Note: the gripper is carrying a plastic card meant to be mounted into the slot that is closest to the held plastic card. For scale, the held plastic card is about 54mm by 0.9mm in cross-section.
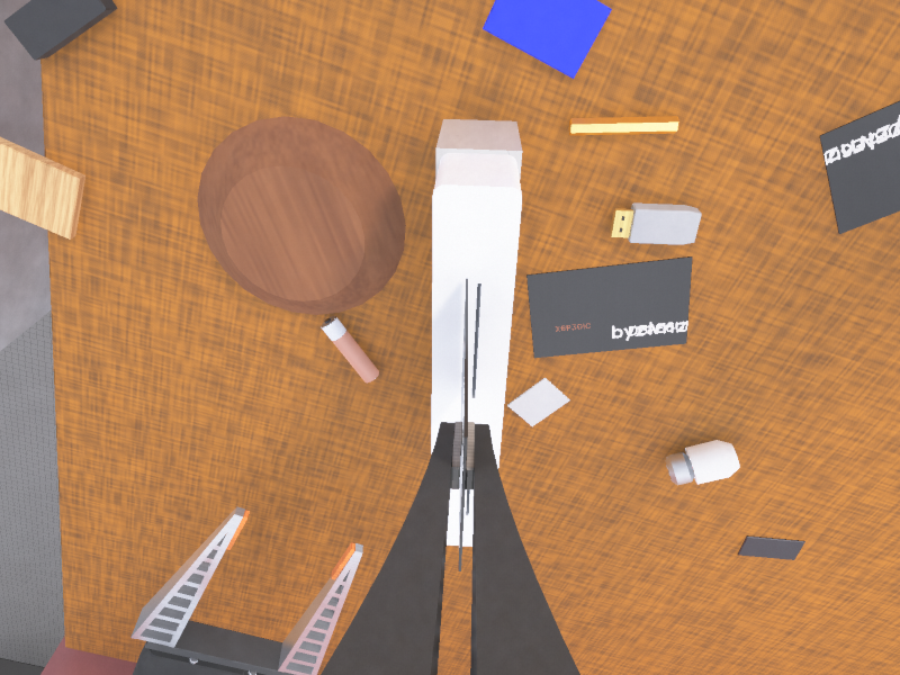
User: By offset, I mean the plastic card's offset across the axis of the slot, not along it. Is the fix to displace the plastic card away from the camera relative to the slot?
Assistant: Yes

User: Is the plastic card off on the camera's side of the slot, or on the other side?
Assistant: the camera's side

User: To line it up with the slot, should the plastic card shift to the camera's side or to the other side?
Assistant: the other side

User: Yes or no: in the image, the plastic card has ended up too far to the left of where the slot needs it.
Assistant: Yes

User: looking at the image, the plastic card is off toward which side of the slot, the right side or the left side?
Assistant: the left side
